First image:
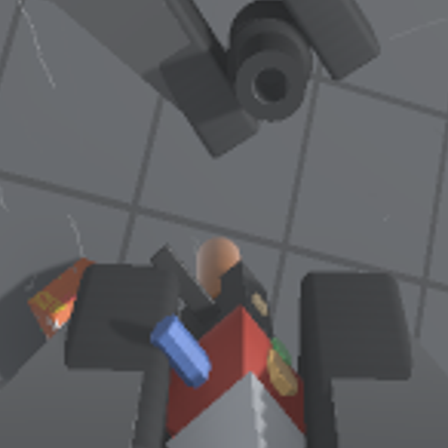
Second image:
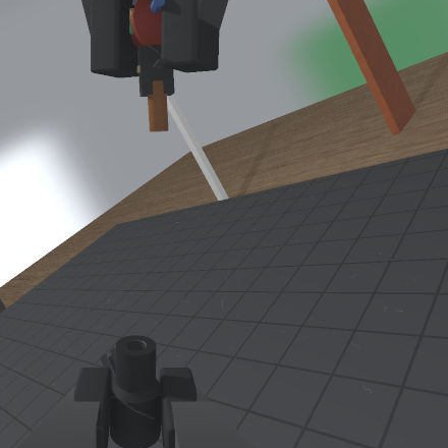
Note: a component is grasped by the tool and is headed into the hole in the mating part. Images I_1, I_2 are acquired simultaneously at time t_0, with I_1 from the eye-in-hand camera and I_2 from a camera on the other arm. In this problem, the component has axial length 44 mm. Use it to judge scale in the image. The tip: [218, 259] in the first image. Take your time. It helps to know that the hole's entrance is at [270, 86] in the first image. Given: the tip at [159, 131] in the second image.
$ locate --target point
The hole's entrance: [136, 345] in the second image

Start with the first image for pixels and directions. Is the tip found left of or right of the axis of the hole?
Left
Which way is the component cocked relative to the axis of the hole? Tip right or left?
Left
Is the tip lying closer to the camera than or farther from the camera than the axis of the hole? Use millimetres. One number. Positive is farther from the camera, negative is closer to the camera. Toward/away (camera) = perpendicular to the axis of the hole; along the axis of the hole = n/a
-0.4
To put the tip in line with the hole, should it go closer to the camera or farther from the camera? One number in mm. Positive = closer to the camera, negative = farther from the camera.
-0.4
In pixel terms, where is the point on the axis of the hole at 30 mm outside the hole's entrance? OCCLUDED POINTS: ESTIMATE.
[273, 165]
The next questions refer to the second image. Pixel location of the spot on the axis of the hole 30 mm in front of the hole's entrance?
[137, 233]
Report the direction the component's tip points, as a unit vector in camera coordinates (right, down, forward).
[0.06, 1.00, 0.05]
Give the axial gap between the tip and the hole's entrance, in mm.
56.0
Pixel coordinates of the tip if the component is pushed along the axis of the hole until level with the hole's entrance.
[155, 352]
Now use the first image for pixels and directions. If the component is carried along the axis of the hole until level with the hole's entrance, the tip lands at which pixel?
[229, 82]
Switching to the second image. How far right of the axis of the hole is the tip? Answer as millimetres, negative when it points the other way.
5.1
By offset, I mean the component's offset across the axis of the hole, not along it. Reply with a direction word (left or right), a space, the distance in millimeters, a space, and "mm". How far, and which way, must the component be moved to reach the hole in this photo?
left 5.1 mm
